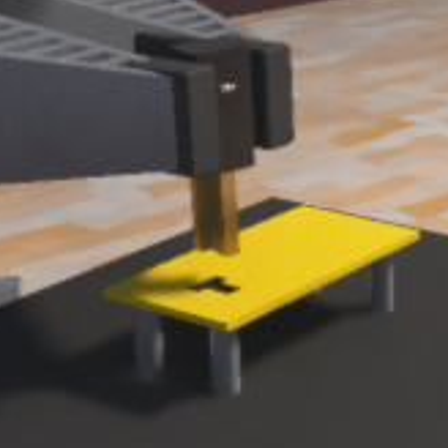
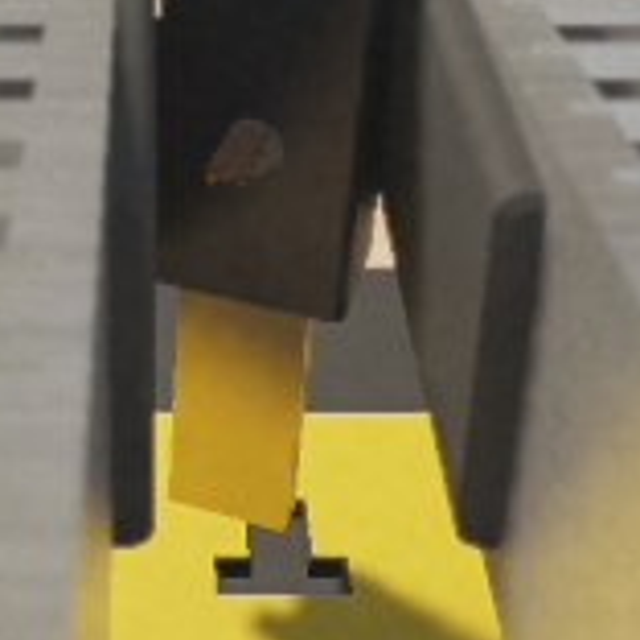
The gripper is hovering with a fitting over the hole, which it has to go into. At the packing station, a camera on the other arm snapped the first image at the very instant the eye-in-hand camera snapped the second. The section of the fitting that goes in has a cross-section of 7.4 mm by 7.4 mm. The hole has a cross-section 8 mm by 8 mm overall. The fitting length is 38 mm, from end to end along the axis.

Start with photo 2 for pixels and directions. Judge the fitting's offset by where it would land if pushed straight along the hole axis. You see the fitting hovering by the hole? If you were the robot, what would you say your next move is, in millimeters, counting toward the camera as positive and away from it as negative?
-1.0 mm

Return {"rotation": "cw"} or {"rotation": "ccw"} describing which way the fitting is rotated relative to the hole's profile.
{"rotation": "cw"}

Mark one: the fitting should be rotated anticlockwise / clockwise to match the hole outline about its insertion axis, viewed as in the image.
anticlockwise

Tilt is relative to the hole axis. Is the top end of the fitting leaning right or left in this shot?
Right.

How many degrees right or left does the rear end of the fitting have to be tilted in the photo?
2° left.

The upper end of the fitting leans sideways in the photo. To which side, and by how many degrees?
Right, 2°

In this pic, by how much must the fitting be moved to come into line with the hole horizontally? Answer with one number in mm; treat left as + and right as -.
-2.5 mm

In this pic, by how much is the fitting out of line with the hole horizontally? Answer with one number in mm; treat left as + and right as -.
+2.5 mm
